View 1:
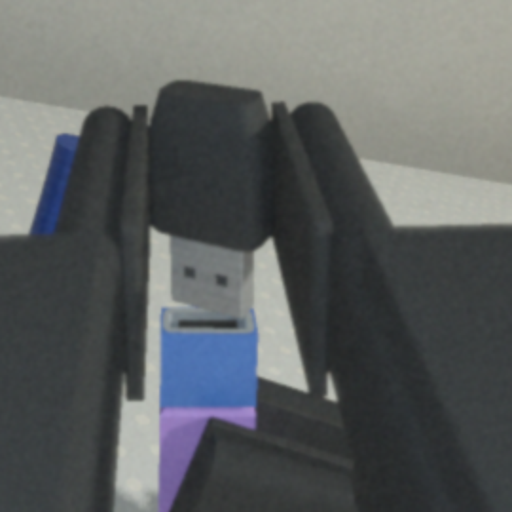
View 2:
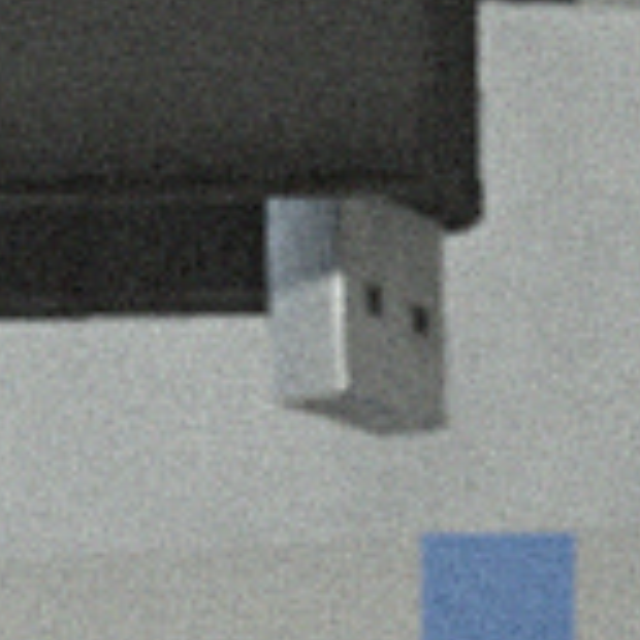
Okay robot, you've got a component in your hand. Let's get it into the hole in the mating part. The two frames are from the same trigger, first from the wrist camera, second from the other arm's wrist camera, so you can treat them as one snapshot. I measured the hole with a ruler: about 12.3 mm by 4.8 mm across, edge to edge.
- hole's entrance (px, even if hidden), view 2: [493, 547]
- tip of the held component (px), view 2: [363, 417]
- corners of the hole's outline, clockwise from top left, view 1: [170, 312], [245, 312], [248, 329], [170, 328]

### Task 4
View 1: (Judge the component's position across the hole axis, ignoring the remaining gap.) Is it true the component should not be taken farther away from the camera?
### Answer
No

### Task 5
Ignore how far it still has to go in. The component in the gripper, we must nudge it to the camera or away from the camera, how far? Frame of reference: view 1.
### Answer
Away from the camera, 7.1 mm.
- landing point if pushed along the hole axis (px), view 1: [211, 345]

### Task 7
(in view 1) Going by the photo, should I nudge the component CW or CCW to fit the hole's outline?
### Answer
Nudge it 28° CCW.
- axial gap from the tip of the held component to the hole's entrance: 7.2 mm
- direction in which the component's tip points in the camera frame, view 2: [0.02, 0.99, -0.10]

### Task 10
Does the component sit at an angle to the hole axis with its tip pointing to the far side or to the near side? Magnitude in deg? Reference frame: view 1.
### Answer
1° to the far side

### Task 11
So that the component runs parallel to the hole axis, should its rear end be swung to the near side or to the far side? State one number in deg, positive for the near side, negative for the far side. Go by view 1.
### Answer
-1

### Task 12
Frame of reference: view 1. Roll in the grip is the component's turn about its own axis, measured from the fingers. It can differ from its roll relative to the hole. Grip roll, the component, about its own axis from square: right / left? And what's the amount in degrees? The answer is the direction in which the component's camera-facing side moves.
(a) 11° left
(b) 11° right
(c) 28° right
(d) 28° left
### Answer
d
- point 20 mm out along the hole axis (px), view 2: [492, 189]
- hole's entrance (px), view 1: [208, 320]
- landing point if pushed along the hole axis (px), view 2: [363, 547]
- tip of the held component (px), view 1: [212, 303]

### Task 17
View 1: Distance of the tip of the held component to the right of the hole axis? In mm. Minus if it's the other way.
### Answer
0.5
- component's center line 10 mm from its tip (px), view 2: [359, 240]

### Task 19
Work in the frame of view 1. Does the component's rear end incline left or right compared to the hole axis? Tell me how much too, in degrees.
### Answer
2° left

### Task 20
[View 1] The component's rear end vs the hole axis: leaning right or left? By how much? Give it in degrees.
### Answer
2° left
